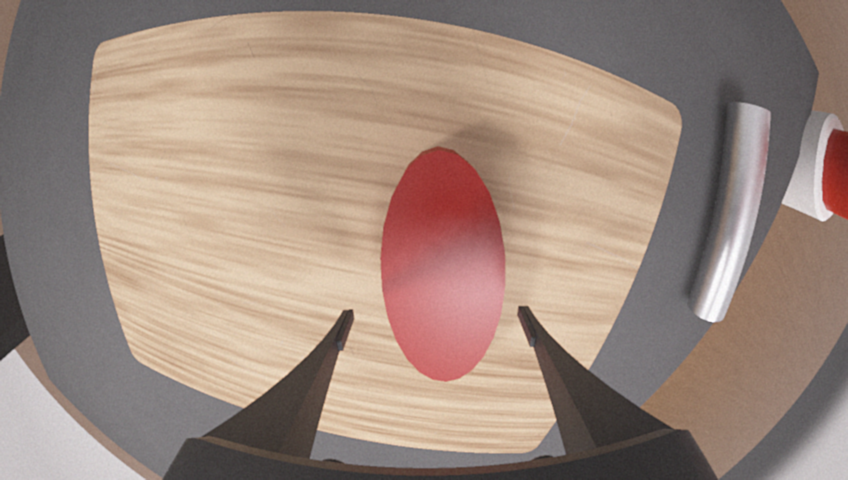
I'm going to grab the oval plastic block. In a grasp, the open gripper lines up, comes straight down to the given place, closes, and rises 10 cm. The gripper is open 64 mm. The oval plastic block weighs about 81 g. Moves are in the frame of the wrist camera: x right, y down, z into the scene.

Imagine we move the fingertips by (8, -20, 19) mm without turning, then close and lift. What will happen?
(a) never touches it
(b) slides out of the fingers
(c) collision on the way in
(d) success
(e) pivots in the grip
d

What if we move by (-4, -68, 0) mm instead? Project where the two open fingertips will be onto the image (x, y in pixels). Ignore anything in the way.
(346, 142) and (506, 137)

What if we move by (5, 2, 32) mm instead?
(378, 302) and (509, 298)

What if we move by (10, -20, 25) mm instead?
(385, 260) and (522, 256)

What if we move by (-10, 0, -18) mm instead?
(315, 323) and (503, 322)

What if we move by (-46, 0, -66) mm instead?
(139, 351) and (371, 389)

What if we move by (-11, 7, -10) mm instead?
(320, 337) and (493, 336)

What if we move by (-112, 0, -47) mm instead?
(83, 310) and (173, 330)
